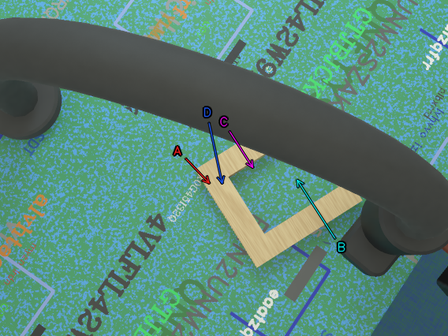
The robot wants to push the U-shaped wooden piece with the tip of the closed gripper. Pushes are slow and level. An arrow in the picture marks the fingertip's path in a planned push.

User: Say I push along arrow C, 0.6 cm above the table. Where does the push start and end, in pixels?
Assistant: From (229, 131) to (252, 167)

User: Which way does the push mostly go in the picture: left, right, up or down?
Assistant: down

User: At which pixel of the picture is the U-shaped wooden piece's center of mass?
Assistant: (269, 191)

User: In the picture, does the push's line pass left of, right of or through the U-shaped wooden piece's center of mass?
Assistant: Through it

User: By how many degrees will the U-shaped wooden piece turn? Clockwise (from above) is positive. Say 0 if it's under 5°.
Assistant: 0
